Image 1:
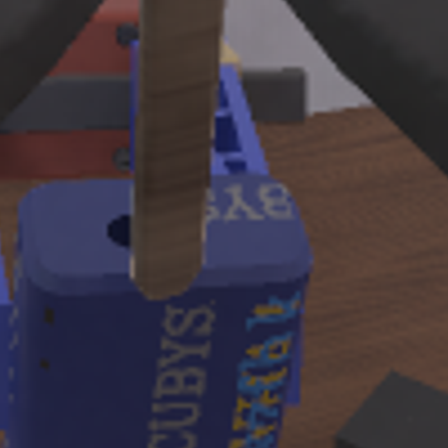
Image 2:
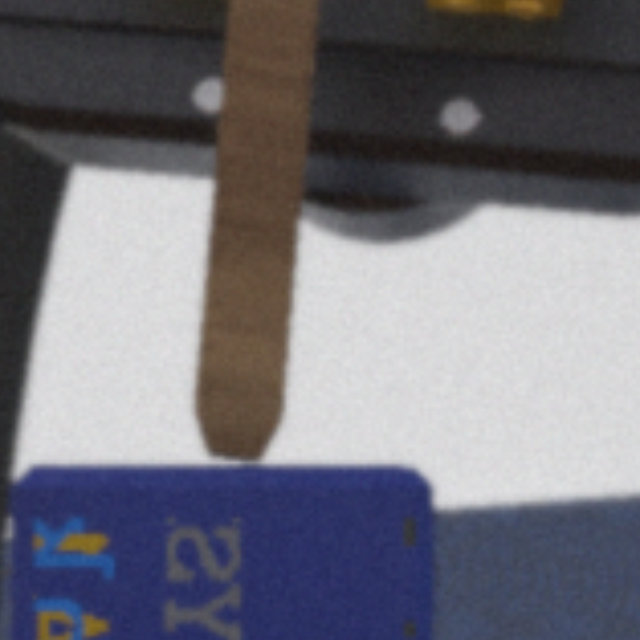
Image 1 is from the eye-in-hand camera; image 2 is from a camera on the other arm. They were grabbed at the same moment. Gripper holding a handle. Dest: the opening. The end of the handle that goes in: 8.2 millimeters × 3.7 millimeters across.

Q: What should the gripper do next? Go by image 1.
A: Swing the handle's rear end 2 degrees right and 14 degrees to the far side, pivoting on its leading end. Twist it 10 degrees clockwise, as seen from its rear end. Move the handle 2.7 mm left and 9.7 mm to the far side. Then push it straight in.
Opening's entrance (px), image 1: (149, 230)
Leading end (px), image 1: (165, 289)
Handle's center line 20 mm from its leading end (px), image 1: (172, 182)
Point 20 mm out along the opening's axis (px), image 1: (165, 95)
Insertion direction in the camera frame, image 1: [-0.11, 0.87, 0.48]
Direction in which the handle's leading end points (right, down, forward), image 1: [-0.06, 0.74, 0.67]
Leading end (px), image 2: (234, 458)
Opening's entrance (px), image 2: (244, 465)
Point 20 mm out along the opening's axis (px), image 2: (245, 225)
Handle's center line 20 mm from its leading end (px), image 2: (253, 241)
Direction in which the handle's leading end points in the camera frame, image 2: [-0.10, 0.98, -0.17]
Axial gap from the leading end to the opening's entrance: 0.5 mm
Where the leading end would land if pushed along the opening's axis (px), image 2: (234, 464)
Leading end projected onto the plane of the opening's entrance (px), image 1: (165, 292)
